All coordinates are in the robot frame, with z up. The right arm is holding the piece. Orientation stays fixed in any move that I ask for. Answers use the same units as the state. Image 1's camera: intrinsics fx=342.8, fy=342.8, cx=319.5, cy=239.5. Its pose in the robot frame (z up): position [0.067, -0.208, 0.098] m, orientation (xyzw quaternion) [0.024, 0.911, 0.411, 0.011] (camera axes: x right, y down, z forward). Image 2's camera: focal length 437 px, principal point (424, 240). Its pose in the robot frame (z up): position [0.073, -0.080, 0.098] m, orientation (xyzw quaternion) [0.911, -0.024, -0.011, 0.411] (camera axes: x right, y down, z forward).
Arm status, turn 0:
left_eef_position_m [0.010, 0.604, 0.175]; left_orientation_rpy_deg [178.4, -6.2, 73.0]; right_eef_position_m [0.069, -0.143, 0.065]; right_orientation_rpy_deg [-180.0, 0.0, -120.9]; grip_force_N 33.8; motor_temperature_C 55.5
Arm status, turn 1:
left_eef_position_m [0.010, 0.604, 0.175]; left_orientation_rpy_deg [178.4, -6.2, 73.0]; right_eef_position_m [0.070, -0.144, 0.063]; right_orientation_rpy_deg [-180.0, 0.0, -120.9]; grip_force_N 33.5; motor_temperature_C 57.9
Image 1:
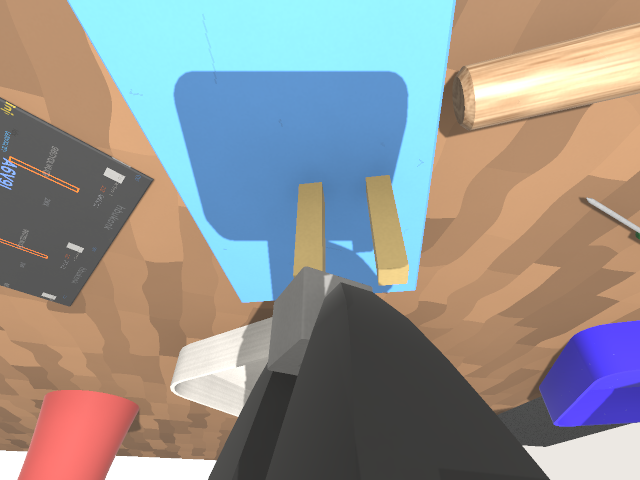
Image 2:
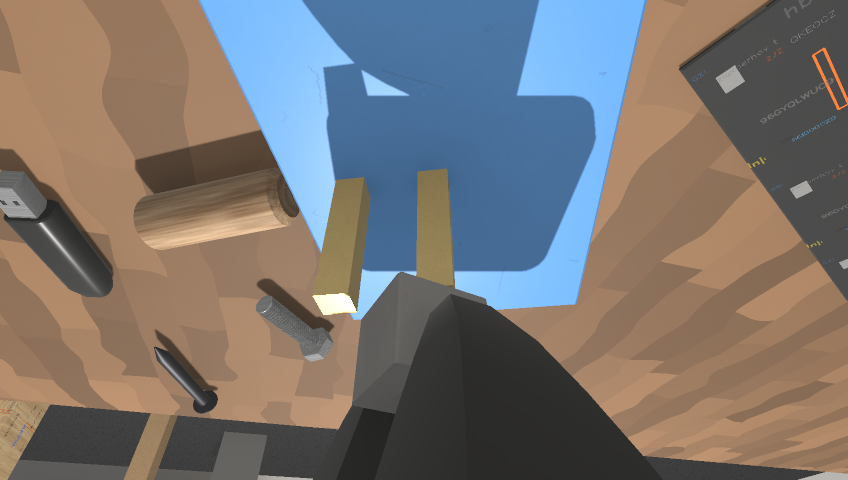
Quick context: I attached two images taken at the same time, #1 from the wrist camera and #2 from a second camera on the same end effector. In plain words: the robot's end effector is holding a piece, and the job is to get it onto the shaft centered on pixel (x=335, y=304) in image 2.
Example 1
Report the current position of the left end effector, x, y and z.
[0.010, 0.604, 0.175]
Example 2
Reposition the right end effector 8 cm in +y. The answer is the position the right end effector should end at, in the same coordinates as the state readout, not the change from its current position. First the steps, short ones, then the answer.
Now at [0.070, -0.144, 0.063]
Move by [0.000, 0.080, 0.000]
x: 0.070 + 0.000 = 0.070
y: -0.144 + 0.080 = -0.064
z: 0.063 + 0.000 = 0.063
Answer: [0.070, -0.064, 0.063]
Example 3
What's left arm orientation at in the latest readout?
[178.4, -6.2, 73.0]
